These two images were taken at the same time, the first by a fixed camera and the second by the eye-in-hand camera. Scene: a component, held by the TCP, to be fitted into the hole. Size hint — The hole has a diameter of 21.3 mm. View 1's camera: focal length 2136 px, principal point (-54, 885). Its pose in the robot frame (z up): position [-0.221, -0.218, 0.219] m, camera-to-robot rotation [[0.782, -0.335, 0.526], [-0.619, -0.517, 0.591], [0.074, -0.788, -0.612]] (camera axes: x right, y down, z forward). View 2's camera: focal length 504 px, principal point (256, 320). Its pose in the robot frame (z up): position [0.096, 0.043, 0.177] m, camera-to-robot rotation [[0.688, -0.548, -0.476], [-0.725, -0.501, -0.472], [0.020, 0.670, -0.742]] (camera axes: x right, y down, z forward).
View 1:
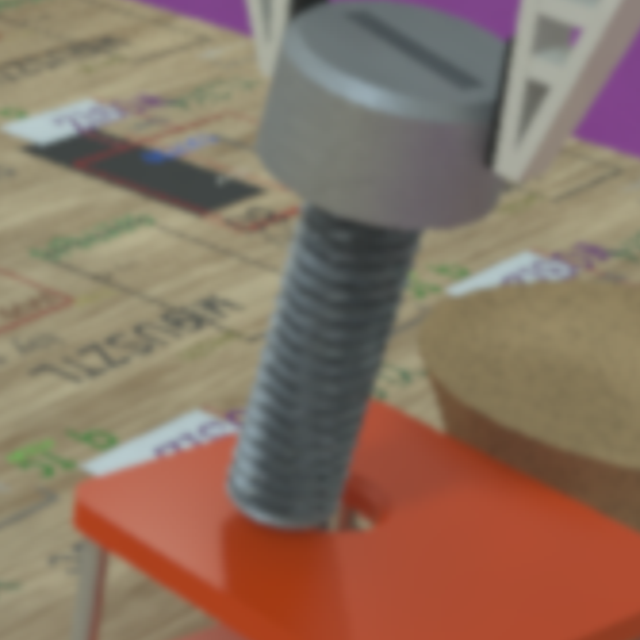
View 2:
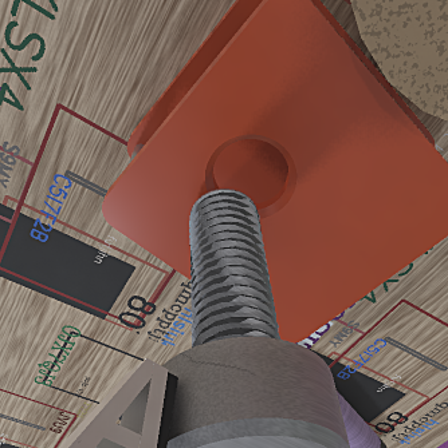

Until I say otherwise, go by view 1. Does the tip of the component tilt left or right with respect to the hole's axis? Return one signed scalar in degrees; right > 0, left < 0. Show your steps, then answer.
Tip at (280, 498)
50 mm back along its center line: (358, 231)
If it were straight, that would be at (333, 213)
The difference has a component of 28.2 px right
At about 6.45 px/mm, that's 28.2 / 6.45 = 4.4 mm
Its tail end leans asin(4.4 / 50) = 5° that way, so its tip points left
So: -5

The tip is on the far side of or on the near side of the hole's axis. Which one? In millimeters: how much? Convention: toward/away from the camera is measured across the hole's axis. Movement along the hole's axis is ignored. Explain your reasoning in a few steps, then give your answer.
View 1: tip at (280, 498), hole at (321, 496)
View 2: tip at (224, 216), hole at (251, 179)
Let g be the gap along the axis, d the offset away from view 1's camera, and s the offset to the right in view 1
s ≈ -7.0 mm
In view 1 it looks -1.5 mm out along the axis: 0.9 g + 0.44 d = -1.5
In view 2 it looks 9.9 mm out along the axis: 0.44 g - 0.89 d + 0.09 s = 9.9
Solving: g = 3.3 mm, d = -10.2 mm
So: Near side, 10.2 mm

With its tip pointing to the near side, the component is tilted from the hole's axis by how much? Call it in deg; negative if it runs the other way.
-6

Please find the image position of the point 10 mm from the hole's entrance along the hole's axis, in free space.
(332, 444)

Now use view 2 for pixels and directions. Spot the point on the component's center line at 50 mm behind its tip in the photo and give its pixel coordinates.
(237, 355)

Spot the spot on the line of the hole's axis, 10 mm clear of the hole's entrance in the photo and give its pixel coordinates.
(251, 197)

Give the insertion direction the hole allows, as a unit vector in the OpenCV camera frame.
[-0.02, -0.67, 0.74]

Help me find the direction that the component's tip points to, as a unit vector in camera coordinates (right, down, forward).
[-0.10, -0.74, 0.66]

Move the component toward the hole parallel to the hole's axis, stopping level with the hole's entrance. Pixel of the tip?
(224, 210)

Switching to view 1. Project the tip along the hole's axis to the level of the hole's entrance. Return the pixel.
(276, 516)

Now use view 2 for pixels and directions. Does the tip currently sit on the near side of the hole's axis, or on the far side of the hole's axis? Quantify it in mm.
Far side, 9.8 mm

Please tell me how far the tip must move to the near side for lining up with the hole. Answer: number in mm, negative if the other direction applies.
+9.8
